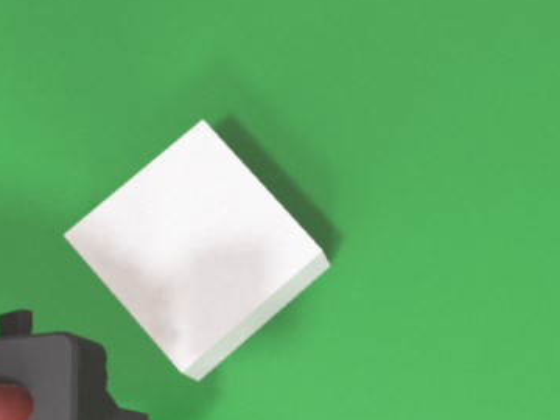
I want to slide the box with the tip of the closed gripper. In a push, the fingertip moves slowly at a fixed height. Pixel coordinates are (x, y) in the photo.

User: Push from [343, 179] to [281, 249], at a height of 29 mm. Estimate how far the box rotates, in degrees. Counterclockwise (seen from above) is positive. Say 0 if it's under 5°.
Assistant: -19
